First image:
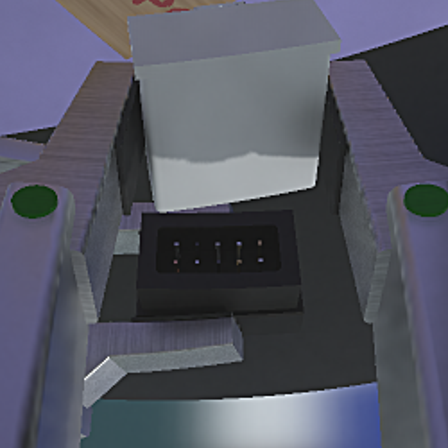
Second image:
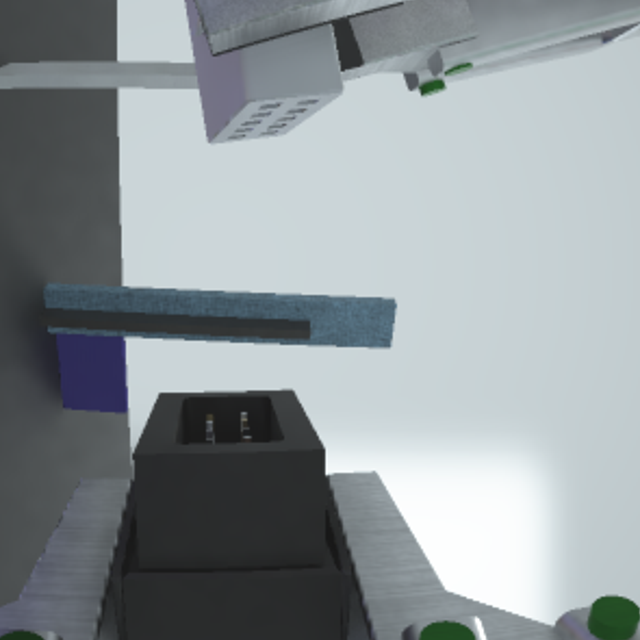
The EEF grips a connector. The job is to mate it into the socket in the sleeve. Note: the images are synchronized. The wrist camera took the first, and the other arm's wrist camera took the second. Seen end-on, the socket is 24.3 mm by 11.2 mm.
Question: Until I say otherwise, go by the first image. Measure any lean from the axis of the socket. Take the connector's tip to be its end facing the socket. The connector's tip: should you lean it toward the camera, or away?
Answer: away
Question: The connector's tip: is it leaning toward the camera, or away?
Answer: toward
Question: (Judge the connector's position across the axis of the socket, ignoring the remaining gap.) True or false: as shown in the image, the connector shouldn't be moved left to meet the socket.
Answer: False
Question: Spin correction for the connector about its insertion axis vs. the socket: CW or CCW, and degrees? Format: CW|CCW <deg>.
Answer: CW 11
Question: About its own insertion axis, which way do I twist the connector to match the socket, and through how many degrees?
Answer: Clockwise, through 11 degrees.
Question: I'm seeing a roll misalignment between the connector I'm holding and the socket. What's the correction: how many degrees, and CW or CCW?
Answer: 11° CW
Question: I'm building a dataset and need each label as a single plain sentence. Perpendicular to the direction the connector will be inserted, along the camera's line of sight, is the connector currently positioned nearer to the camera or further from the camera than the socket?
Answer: It is positioned nearer to the camera.
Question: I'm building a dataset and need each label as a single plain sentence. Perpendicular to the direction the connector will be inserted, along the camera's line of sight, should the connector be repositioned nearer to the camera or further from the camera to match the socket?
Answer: It should be repositioned further from the camera.
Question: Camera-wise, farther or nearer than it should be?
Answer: Nearer
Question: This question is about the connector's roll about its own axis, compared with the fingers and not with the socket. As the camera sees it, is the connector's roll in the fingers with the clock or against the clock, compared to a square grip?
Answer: against the clock
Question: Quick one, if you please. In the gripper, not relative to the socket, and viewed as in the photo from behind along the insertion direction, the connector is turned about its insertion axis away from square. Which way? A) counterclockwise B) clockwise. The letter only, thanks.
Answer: A
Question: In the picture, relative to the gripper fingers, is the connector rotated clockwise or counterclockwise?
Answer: It's rotated counterclockwise.
